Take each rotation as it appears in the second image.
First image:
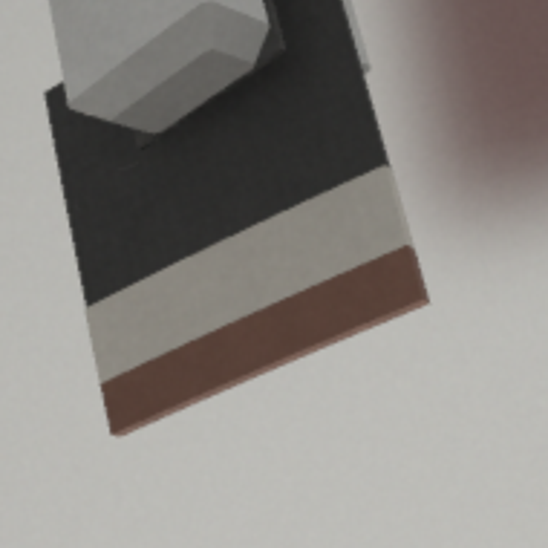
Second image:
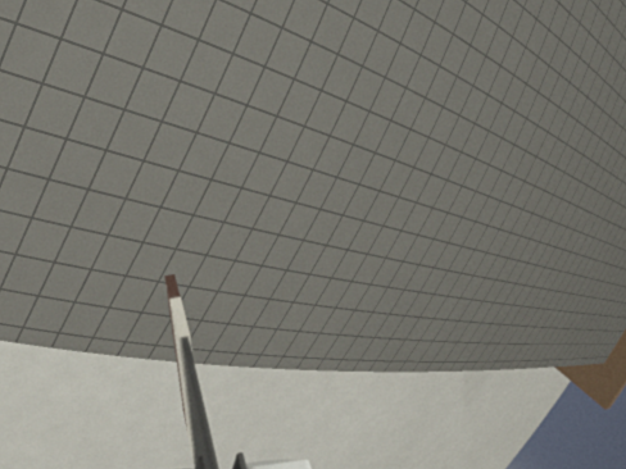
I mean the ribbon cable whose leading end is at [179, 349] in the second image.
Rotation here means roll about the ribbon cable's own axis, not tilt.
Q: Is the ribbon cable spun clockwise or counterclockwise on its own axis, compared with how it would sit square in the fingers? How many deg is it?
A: 12° counterclockwise

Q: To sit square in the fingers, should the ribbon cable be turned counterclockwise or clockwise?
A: clockwise
